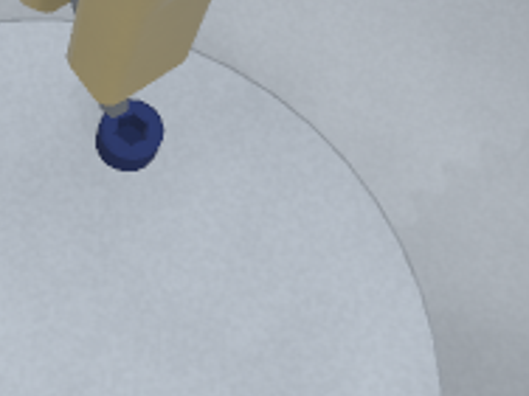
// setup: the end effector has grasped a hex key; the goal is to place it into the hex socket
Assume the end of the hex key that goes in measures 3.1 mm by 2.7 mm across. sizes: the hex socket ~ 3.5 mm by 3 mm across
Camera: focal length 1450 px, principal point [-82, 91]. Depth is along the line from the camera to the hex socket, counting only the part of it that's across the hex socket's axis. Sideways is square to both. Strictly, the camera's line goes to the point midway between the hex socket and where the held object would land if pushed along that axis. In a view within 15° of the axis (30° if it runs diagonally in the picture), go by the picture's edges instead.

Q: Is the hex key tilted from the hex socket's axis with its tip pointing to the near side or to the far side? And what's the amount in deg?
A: Unclear from this view: somewhere between 8° to the near side and 57° to the far side. I'd look again from closer, or from another side.

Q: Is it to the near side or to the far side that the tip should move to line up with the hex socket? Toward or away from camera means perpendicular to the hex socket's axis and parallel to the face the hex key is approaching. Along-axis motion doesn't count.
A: Far side

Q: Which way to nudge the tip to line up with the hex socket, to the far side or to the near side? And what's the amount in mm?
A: Far side, 2.4 mm

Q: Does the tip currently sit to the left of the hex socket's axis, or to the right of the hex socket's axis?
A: Left
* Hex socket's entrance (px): [132, 127]
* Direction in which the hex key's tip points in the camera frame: [0.18, 0.25, 0.95]
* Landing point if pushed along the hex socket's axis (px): [102, 139]
